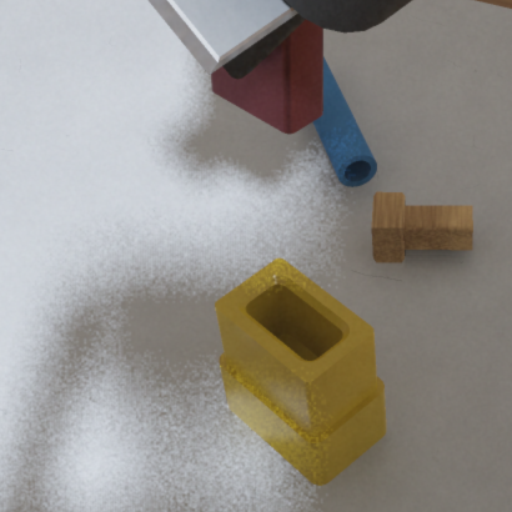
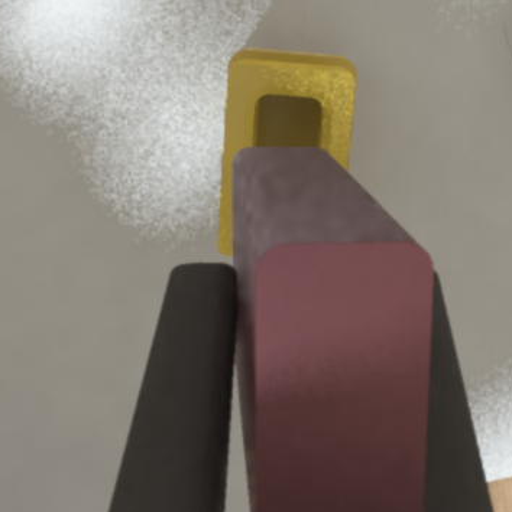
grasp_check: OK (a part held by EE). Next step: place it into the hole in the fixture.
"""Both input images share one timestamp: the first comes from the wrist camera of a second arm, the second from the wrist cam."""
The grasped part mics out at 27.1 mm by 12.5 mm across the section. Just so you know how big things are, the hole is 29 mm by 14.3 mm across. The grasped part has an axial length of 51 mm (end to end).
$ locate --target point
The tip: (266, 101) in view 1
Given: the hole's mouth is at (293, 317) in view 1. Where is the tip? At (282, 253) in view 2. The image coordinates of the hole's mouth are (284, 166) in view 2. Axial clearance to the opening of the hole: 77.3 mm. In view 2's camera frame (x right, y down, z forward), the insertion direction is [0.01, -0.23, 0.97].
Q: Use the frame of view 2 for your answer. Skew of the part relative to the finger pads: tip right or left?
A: left
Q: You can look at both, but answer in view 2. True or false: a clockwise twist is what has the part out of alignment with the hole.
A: False
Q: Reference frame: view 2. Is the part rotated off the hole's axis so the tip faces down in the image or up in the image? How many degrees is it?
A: 0 deg
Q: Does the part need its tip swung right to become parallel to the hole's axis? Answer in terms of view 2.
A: yes
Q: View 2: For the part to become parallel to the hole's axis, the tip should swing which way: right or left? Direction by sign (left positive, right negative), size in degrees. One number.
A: -6
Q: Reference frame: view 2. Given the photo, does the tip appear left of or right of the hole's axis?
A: right
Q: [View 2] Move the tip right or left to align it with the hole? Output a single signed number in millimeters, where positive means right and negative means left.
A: -1.0
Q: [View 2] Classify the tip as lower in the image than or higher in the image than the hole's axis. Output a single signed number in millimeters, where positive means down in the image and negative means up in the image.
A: -0.4
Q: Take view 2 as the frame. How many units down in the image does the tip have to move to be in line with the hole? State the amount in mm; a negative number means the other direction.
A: 0.4
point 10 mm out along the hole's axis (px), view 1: (289, 293)
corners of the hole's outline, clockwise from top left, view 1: (240, 303), (278, 276), (347, 330), (309, 360)
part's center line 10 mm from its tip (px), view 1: (265, 65)
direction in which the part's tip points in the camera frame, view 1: [0.01, 0.76, 0.65]
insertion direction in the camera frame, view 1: [0.08, 0.70, 0.71]
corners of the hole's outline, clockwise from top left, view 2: (255, 93), (325, 99), (312, 236), (245, 230)
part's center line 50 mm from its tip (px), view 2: (339, 417)
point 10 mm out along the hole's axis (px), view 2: (283, 173)
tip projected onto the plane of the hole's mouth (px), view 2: (289, 164)
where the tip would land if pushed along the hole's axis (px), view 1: (294, 314)
